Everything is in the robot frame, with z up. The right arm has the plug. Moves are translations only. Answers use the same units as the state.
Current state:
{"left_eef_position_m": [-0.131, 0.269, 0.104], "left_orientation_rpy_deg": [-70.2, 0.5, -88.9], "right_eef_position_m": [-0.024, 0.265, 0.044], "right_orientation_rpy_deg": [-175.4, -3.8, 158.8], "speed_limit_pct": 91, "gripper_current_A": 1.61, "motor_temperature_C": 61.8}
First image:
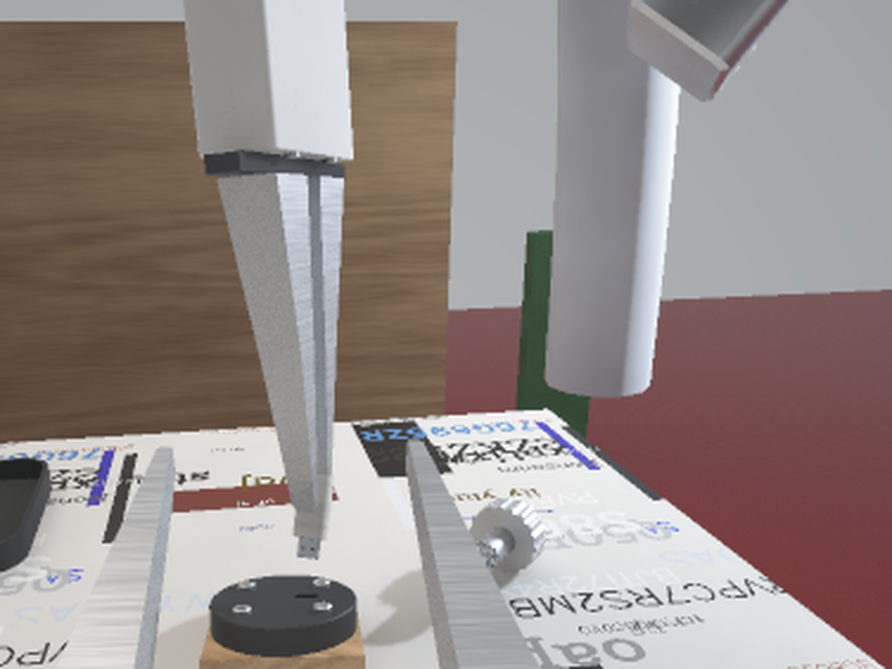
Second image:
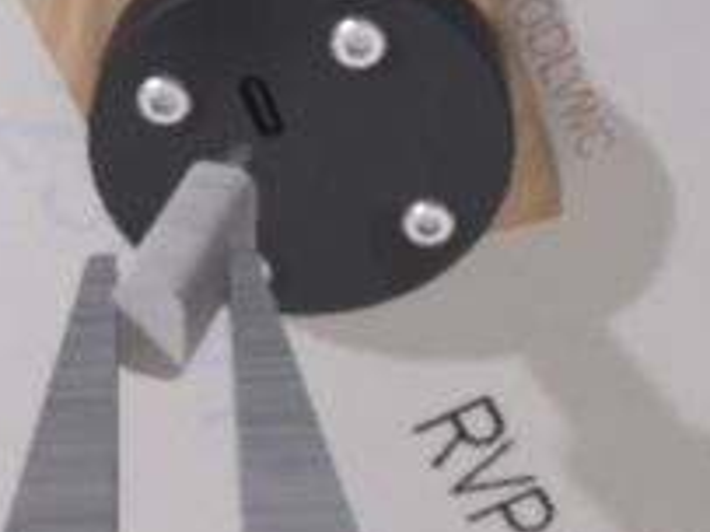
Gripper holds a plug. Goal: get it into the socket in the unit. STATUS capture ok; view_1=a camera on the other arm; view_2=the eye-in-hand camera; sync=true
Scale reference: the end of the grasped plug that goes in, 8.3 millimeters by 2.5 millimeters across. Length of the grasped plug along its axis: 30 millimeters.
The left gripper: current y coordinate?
0.269
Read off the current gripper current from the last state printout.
1.61 A
